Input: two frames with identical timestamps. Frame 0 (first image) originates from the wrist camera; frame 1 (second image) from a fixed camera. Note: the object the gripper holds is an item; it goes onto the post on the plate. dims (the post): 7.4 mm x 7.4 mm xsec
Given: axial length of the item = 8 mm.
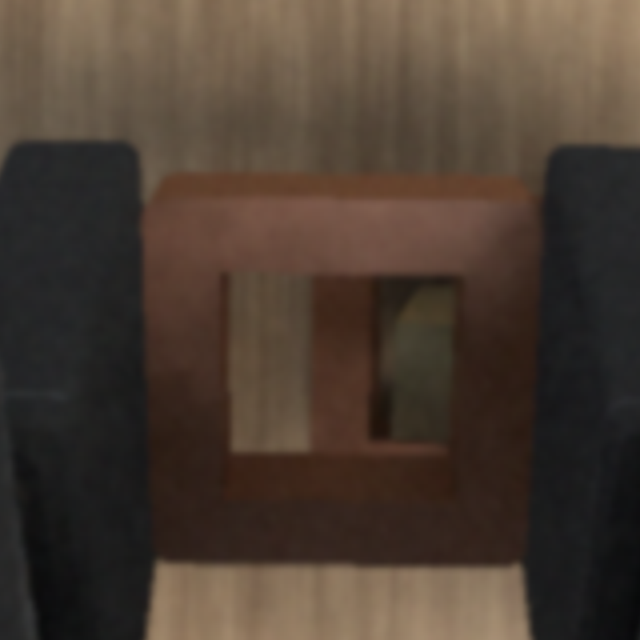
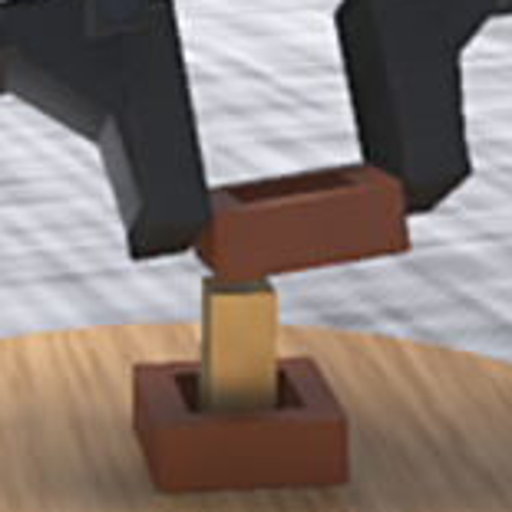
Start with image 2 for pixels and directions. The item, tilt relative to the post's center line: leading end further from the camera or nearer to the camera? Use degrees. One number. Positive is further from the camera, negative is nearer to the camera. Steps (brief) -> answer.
If it were straight, the item would be seen about 73° from end-on
It's seen about 80° from end-on
Its rear end leans 80 - 73 = 7° further from the camera, so its leading end points nearer to the camera
Answer: -7
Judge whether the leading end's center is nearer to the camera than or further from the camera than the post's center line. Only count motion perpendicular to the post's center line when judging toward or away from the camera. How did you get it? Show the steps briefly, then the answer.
Leading end at (300,254), post at (238,284)
Gap along the axis ≈ 4.0 mm
Pushed straight on, it lands at (299,289)
Its miss has a component of 3.4 px nearer to the camera
Scale that way ≈ 2.71 px/mm
Offset = 3.4 / 2.71 = 1.3 mm
Answer: nearer
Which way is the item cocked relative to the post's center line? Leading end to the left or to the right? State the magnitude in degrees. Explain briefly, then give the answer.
Leading end at (300,254)
10 mm back along its center line: (287,165)
If it were straight, that would be at (301,167)
The difference has a component of 14.0 px to the left
At about 8.99 px/mm, that's 14.0 / 8.99 = 1.6 mm
Its rear end leans asin(1.6 / 10) = 9° that way, so its leading end points to the right
Answer: 9° right
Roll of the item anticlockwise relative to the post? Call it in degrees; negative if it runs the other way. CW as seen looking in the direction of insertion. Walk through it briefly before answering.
Across its leading end, its midline runs from (206,270) to (393,238)
Matched to the post, that would run from (206,270) to (393,238)
So it's rolled about 0°
Answer: 0
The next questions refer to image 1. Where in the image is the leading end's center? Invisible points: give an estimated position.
(341,349)
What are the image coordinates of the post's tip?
(453,383)
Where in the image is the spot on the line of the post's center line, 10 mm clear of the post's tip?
(441,414)
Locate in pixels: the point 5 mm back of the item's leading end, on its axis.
(341,375)
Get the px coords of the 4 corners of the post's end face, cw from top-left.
(395,322), (514,326), (510,444), (392,439)
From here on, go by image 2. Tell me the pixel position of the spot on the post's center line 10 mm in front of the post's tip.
(239,197)
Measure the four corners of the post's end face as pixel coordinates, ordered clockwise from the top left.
(201,276), (265,273), (277,293), (211,295)
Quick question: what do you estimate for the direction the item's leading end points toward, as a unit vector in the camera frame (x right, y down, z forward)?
[0.14, 0.99, -0.04]
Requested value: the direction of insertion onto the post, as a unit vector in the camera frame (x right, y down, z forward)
[-0.01, 1.00, 0.09]
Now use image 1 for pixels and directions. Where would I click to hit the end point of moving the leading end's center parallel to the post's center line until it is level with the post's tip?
(349,339)
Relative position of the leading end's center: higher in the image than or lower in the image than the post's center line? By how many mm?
2.6 mm higher
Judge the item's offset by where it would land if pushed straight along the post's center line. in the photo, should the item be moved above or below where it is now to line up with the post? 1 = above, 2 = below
2
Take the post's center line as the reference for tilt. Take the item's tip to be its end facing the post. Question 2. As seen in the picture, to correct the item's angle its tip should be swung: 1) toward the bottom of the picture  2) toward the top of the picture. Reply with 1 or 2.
1
